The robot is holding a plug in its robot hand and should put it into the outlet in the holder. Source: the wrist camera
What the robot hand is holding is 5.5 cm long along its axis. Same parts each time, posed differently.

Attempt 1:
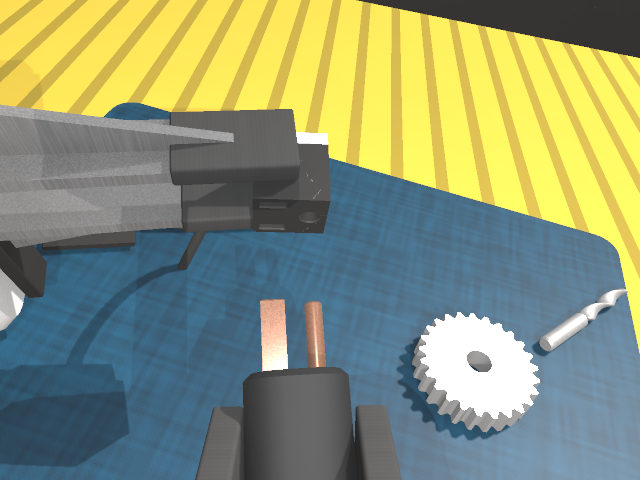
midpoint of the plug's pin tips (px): x=291, y=303
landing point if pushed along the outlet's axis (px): x=291, y=216
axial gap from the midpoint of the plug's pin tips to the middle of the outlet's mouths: 27 mm

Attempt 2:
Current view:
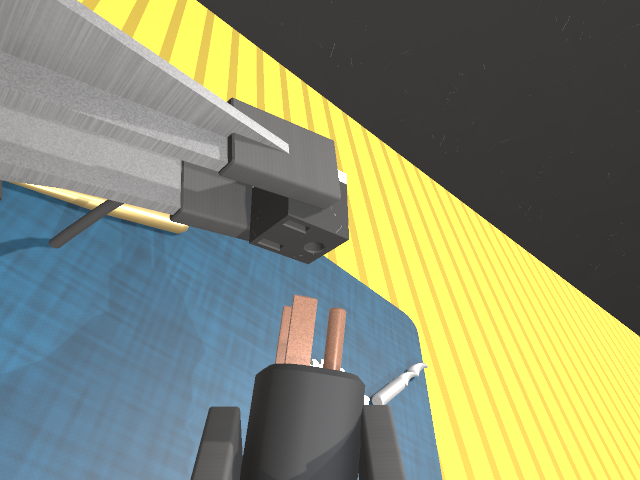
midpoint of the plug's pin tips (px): x=317, y=305
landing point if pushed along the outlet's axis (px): x=316, y=244
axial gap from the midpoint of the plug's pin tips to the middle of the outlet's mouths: 20 mm

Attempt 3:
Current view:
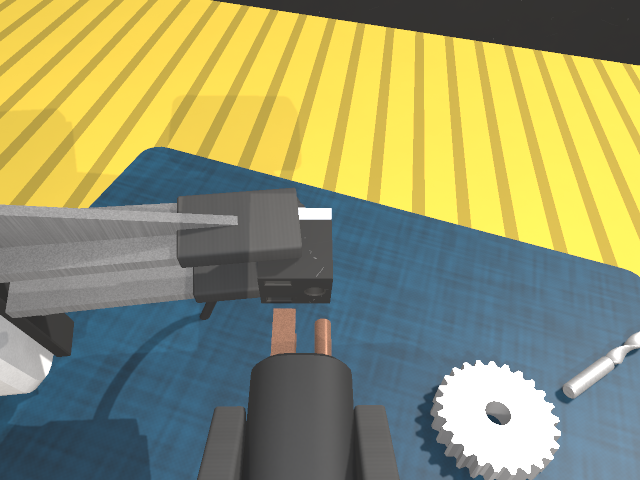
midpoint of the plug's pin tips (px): x=302, y=321
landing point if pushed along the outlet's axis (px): x=302, y=292
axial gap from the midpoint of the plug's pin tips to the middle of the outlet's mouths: 9 mm

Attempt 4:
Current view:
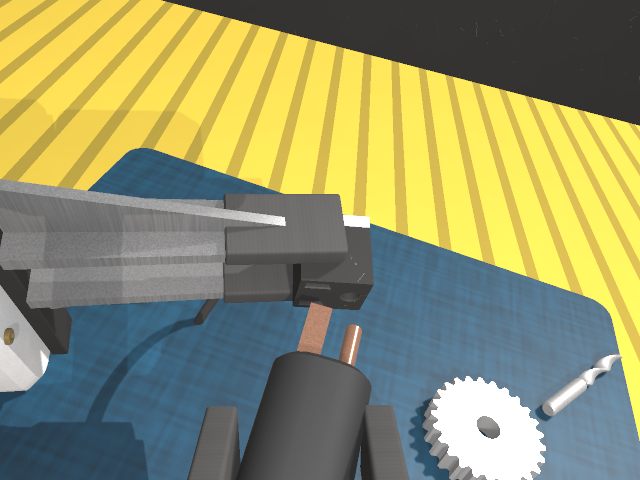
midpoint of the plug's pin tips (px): x=335, y=322
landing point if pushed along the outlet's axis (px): x=334, y=290
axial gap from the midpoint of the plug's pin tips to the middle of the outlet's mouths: 10 mm

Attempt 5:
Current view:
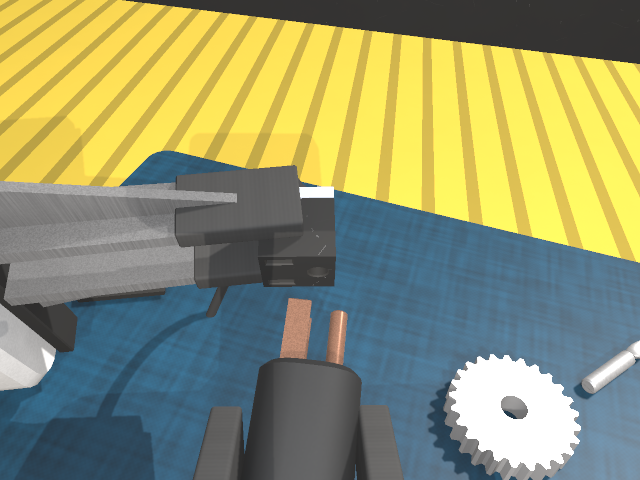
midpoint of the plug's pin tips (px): x=318, y=310
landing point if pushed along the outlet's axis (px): x=318, y=272
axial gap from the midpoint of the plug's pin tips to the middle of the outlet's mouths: 12 mm

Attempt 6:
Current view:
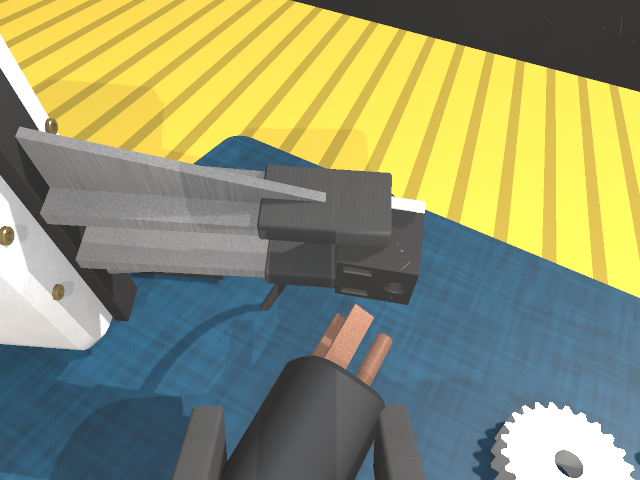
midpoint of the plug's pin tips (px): x=369, y=325
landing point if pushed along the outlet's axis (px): x=373, y=294
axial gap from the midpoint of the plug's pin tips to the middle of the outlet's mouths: 9 mm

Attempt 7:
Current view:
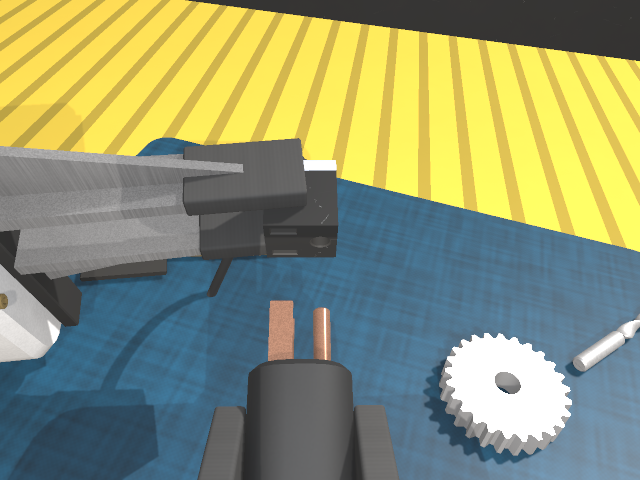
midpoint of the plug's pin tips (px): x=300, y=310
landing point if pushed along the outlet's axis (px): x=301, y=242
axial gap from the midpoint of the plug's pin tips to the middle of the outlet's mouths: 22 mm

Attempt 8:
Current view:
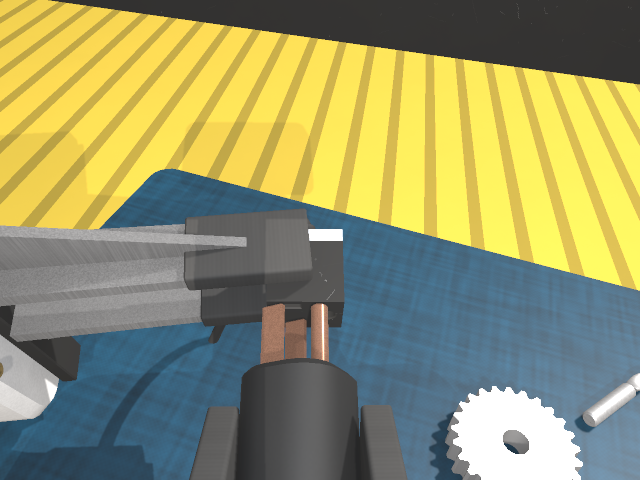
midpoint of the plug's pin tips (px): x=300, y=310
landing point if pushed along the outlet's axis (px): x=300, y=307
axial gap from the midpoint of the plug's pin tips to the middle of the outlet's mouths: 1 mm
